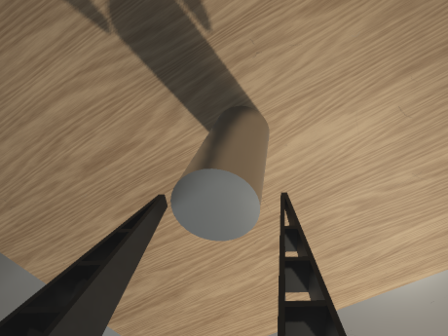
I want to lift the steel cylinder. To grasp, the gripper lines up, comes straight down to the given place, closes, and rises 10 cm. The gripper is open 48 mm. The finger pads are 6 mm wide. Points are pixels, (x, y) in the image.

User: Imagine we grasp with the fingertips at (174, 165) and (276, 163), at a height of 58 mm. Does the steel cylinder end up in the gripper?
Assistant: Yes.
